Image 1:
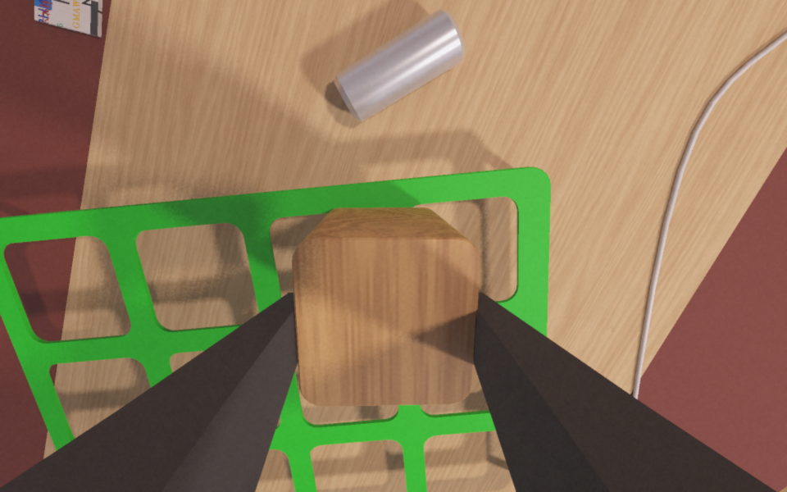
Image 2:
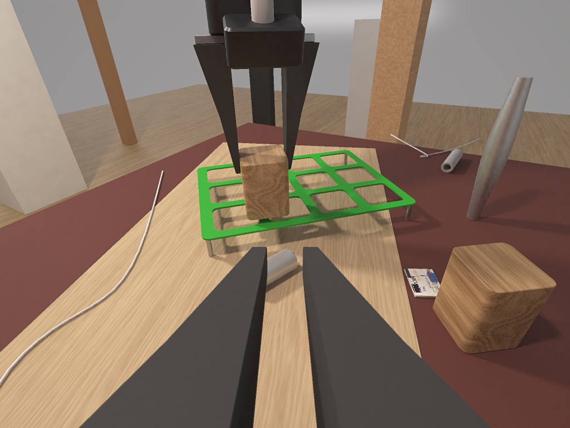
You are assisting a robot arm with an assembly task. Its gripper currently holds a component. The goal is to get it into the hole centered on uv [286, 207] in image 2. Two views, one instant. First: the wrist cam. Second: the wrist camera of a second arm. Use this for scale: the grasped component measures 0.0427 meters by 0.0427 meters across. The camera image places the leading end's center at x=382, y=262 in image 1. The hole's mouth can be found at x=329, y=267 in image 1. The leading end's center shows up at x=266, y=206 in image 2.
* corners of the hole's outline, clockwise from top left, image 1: x=265, y=219, x=378, y=208, x=389, y=312, x=284, y=322
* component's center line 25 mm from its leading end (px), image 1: x=383, y=282
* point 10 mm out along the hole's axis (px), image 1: x=326, y=275
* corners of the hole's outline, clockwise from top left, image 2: x=261, y=201, x=299, y=195, x=312, y=215, x=270, y=222
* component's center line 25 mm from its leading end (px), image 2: x=264, y=185
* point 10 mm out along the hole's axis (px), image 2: x=285, y=199
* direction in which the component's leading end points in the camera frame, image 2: [0.03, 0.83, 0.56]
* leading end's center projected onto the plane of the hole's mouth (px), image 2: x=266, y=211
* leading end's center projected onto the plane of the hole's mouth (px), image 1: x=382, y=258
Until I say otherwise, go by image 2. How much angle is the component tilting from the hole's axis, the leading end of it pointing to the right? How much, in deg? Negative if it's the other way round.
+0.8
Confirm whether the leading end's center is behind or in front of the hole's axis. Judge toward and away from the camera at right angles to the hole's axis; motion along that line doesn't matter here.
in front
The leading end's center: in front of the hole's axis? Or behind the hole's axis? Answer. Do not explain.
in front
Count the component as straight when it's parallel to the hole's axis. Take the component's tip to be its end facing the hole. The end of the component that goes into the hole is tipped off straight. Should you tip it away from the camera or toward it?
toward
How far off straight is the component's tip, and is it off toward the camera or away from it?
2.1°, away from the camera
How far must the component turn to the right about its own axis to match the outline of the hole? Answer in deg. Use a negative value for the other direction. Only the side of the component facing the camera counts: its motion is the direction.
+5.4
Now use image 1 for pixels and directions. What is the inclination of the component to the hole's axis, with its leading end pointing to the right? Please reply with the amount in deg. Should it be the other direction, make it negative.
-0.6
